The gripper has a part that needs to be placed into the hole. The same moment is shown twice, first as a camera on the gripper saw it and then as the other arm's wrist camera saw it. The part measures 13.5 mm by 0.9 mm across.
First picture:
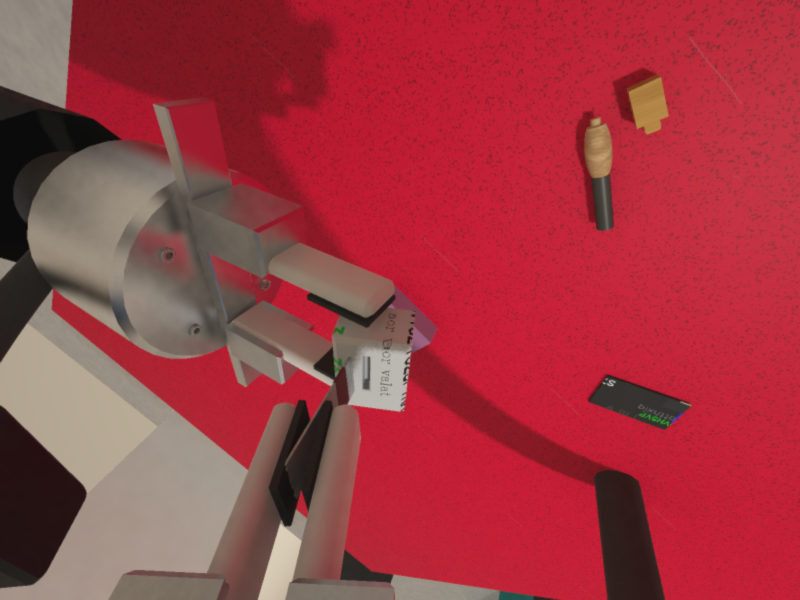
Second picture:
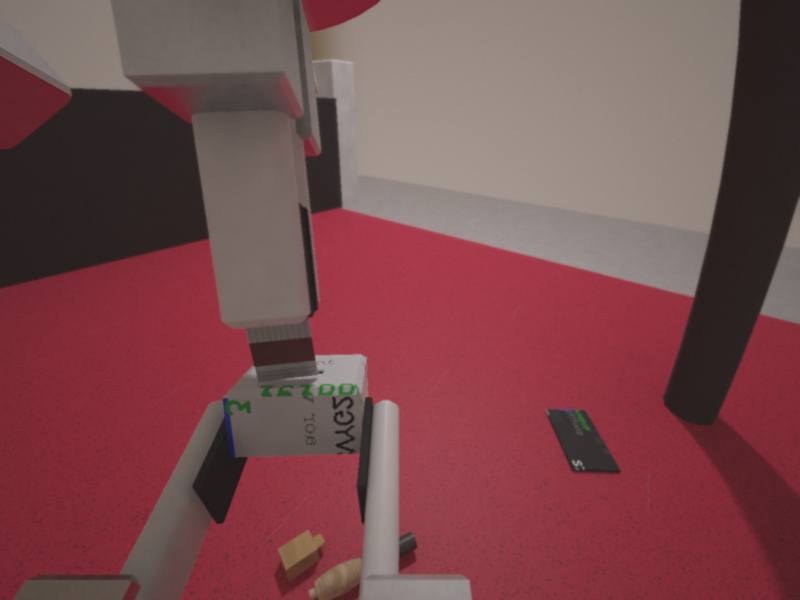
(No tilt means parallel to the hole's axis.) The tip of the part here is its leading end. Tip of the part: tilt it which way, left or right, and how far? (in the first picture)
11° to the left
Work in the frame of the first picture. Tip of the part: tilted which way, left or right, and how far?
11° to the right
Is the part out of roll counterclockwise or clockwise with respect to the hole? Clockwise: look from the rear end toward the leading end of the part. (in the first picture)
Counterclockwise
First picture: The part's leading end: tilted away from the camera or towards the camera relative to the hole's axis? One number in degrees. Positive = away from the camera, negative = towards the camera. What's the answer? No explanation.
1
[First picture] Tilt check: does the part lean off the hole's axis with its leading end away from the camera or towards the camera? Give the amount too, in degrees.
Away, 1°
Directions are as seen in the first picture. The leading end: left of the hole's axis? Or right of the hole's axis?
Left
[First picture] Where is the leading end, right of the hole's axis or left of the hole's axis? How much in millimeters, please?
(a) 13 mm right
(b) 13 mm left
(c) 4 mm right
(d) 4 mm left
d
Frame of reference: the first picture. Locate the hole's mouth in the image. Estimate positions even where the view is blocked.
(366, 374)
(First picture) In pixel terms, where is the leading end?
(351, 374)
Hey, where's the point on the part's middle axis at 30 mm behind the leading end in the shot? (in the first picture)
(299, 467)
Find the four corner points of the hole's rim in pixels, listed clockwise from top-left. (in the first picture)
(362, 356), (369, 357), (369, 390), (362, 389)
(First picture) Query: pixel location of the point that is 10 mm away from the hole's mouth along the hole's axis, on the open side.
(359, 402)
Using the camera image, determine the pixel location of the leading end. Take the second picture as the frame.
(288, 377)
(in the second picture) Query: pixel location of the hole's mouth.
(293, 372)
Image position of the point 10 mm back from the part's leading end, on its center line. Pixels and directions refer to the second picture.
(280, 339)
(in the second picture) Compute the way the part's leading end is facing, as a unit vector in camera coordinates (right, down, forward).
[0.06, 0.92, 0.39]
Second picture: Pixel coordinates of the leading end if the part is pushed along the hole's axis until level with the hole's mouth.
(288, 379)
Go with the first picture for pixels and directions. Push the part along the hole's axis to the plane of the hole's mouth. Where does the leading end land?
(352, 372)
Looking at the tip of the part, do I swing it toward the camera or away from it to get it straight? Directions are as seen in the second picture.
Toward
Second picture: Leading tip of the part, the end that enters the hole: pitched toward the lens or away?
Away
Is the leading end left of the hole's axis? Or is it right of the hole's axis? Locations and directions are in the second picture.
Left
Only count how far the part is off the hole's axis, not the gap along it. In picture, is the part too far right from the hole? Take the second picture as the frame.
No
